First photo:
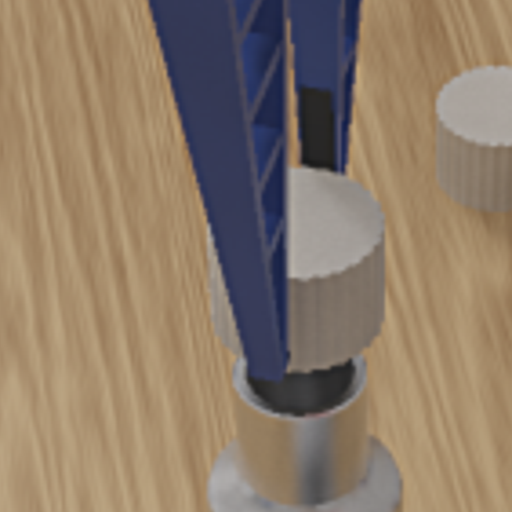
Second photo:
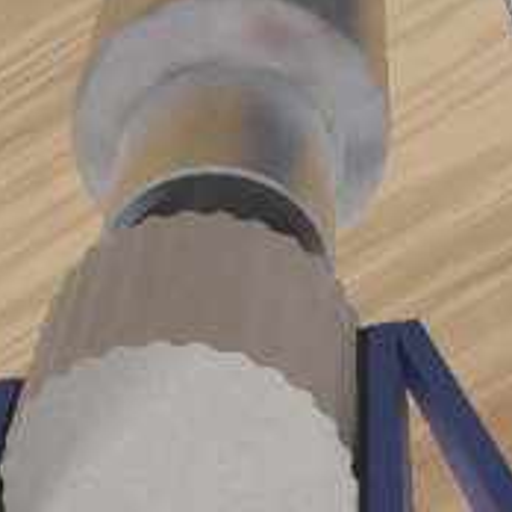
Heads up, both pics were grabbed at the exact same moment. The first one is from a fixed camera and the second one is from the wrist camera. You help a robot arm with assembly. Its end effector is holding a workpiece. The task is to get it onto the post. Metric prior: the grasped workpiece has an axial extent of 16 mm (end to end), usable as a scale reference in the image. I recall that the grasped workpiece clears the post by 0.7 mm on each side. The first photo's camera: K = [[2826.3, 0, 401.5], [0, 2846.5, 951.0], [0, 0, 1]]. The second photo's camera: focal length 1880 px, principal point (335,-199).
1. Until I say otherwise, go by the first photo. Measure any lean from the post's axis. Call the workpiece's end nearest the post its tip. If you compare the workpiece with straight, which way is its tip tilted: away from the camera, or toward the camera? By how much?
Toward the camera, 2.1 degrees
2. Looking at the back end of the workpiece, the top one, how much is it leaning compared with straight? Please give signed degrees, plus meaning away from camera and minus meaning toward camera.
+2.1°
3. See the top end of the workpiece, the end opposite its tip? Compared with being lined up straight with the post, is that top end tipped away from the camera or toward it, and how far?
Away from the camera, 2.1 degrees.
